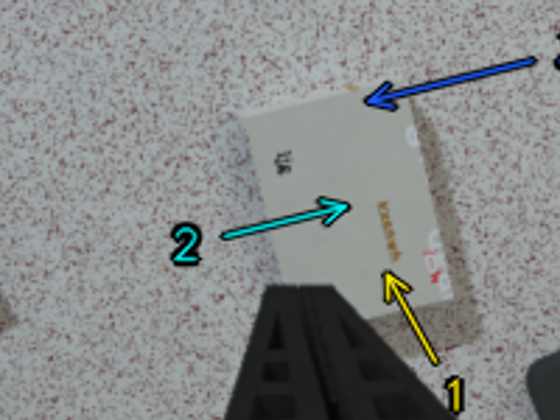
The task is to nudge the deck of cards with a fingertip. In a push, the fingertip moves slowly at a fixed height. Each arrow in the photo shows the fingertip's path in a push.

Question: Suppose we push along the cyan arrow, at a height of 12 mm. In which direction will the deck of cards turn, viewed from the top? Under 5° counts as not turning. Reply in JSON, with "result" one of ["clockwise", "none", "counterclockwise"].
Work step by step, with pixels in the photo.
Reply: The push goes from [224, 236] to [345, 206].
In the photo, it goes mostly right.
The center of mass is at [346, 203].
The push's line passes through the center of mass.
Pushing right, through the center of mass, slides it with almost no turn.
Answer: {"result": "none"}
